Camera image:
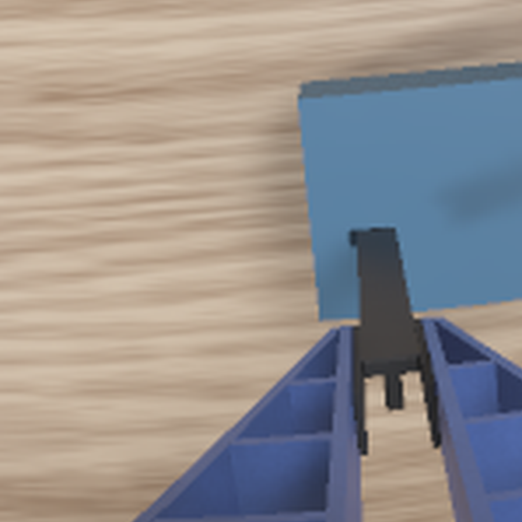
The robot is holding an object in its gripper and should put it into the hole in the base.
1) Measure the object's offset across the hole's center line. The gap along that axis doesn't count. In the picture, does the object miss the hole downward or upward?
It misses upward in the picture.

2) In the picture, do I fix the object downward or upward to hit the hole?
Fix it downward in the picture.

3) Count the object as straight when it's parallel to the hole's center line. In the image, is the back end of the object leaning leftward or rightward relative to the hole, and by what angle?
Leftward, 2°
